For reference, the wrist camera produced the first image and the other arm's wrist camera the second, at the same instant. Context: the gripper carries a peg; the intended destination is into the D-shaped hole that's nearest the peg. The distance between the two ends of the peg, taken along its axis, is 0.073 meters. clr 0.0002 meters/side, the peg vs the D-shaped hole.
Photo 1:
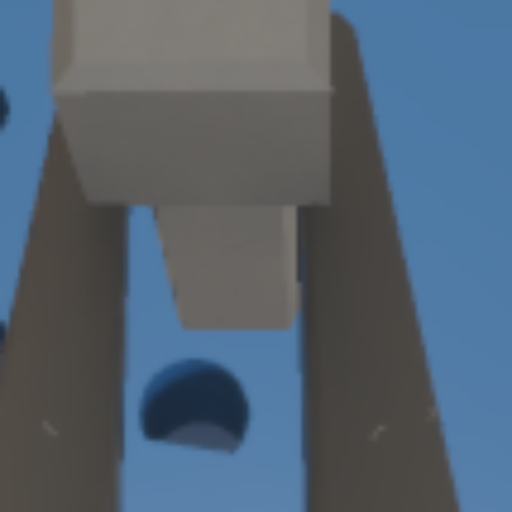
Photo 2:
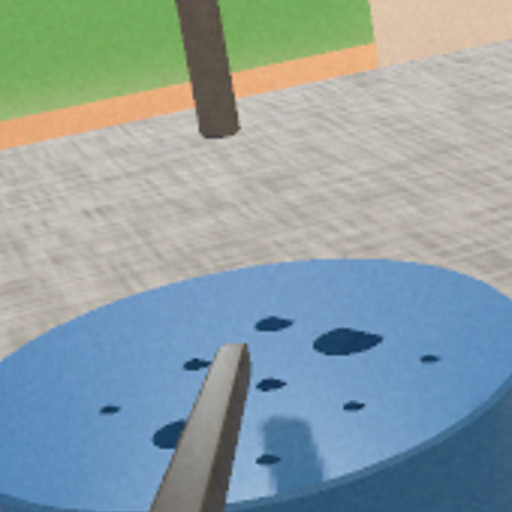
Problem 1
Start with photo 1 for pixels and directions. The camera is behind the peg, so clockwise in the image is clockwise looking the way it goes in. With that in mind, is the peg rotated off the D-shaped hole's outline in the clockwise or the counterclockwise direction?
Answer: It's rotated off in the counterclockwise direction.
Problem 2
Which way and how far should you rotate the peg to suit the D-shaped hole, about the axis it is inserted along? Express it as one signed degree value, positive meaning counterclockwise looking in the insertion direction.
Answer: -8°
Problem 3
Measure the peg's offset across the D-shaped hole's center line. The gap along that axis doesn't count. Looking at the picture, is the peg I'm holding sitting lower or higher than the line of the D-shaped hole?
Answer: higher
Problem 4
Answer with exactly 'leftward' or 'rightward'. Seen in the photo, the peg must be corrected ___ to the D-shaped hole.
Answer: leftward
